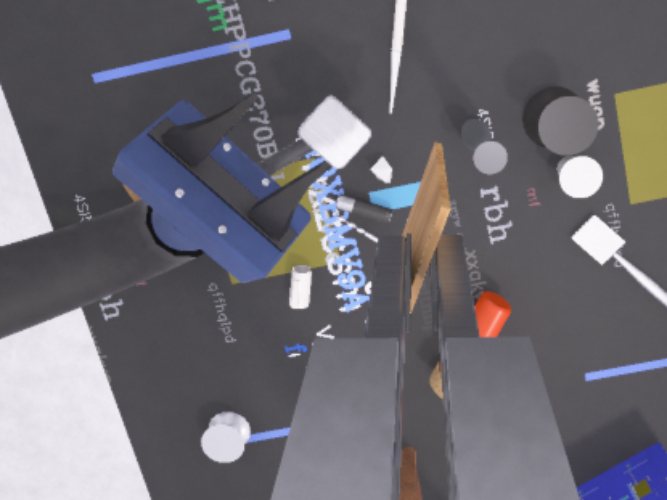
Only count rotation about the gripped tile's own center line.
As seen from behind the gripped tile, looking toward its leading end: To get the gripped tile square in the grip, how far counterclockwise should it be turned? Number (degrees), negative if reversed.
+19
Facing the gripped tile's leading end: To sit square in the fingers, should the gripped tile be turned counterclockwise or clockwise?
Clockwise
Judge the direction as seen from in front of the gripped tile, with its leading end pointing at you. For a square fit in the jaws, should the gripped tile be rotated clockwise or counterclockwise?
Clockwise
